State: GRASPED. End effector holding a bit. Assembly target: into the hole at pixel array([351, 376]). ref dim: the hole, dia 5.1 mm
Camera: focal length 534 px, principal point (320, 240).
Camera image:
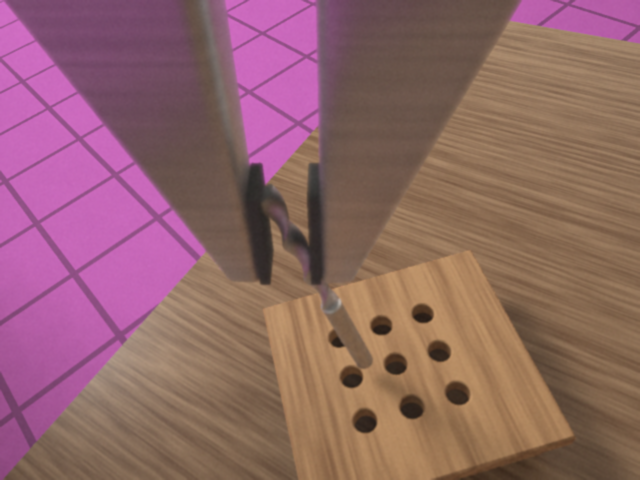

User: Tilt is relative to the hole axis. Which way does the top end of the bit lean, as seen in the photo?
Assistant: Left
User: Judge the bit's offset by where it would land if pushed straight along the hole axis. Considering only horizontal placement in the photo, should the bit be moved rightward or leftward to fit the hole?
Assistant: It should be moved leftward.
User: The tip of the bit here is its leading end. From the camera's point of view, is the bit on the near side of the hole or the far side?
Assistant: The far side.
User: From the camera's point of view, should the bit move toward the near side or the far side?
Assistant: Toward the near side.
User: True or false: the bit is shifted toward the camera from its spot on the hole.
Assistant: False
